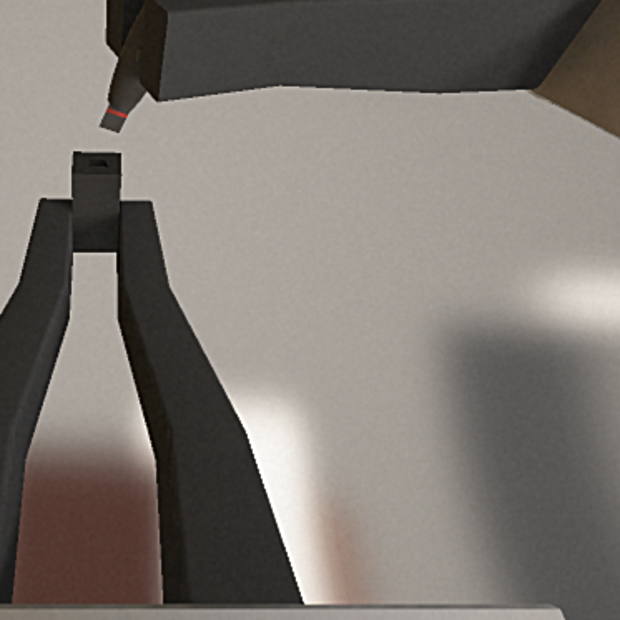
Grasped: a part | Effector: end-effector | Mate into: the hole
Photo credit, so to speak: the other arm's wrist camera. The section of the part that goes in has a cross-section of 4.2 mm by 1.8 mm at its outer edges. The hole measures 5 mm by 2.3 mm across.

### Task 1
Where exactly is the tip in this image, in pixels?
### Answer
[108, 127]
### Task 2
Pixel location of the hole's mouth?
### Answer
[96, 162]
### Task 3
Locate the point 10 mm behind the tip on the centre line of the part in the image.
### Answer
[129, 84]
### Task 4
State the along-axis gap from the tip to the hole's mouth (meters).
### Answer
0.0077
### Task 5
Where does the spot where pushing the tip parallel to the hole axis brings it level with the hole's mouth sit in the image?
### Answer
[107, 159]
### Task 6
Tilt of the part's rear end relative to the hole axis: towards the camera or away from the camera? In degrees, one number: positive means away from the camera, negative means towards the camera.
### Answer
-1
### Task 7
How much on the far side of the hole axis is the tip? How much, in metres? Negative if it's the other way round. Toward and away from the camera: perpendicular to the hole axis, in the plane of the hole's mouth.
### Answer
0.0014
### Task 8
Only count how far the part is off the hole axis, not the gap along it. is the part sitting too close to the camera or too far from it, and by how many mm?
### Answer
too far from the camera, 1.4 mm
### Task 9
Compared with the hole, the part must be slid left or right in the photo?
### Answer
Left
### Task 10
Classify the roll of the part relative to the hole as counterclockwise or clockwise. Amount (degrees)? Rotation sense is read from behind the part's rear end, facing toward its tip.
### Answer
Unclear from this view: probably between 14 degrees clockwise and 17 degrees counterclockwise. I'd look again from closer, or from another side.
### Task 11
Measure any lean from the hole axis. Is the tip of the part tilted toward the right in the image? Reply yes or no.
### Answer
no
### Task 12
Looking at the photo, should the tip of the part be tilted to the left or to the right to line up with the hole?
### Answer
To the right.
